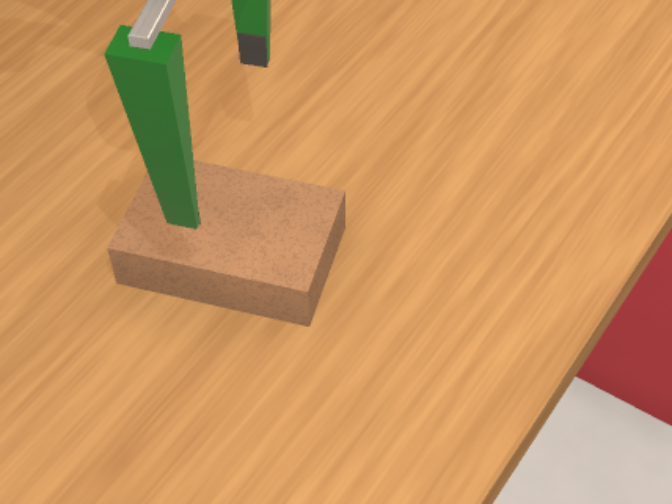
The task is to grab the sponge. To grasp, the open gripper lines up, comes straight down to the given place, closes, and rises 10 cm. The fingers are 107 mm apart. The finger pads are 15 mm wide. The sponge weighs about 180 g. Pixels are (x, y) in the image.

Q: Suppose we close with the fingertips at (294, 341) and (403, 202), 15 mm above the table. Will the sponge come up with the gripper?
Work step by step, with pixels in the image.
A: Way in: clear.
The fingers overlap it by 15 mm from their tips.
They only catch its edge, so the first finger pushes it aside.
Answer: No
